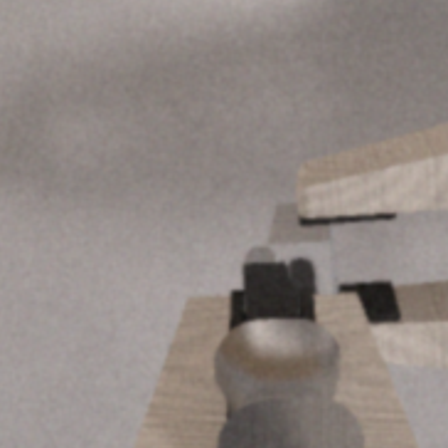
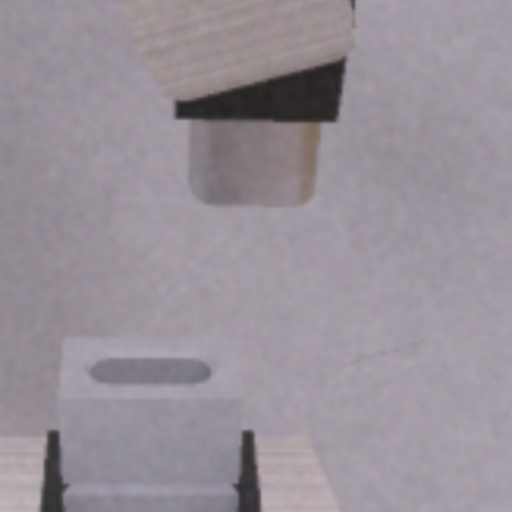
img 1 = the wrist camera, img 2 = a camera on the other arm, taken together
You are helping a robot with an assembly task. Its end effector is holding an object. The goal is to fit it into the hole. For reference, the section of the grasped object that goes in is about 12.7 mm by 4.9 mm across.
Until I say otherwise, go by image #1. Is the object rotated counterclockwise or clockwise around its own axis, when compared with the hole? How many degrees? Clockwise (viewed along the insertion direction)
clockwise, 4 deg
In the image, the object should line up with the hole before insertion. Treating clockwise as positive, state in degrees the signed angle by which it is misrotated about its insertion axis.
+4°
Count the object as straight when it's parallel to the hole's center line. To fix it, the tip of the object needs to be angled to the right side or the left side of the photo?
It needs to be angled to the right side.
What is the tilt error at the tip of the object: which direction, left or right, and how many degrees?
Left, 9°
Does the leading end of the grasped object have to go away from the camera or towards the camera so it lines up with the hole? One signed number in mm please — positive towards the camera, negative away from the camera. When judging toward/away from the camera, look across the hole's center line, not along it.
-9
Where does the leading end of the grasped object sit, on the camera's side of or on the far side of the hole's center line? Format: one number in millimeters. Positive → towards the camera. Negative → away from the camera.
9
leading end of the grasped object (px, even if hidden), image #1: (260, 280)
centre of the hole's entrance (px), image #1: (301, 292)
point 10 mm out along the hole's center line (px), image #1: (298, 315)
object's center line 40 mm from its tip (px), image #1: (279, 410)
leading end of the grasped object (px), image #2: (252, 192)
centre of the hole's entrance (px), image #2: (150, 366)
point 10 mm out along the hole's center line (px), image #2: (150, 285)
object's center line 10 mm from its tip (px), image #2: (256, 106)
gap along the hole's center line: 18 mm
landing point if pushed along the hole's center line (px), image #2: (244, 341)
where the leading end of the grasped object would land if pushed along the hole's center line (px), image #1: (270, 240)
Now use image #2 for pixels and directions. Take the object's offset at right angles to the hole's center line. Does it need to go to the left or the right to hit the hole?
left
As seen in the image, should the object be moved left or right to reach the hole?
Left
